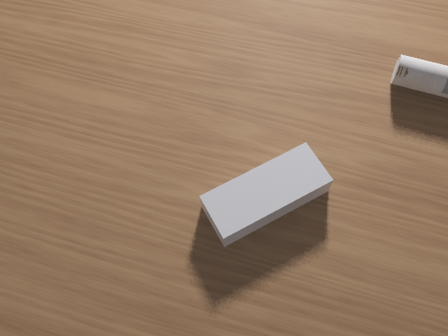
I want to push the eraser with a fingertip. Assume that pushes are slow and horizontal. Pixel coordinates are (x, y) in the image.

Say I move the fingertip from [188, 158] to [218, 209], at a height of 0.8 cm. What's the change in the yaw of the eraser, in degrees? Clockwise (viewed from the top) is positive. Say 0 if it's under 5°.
-25
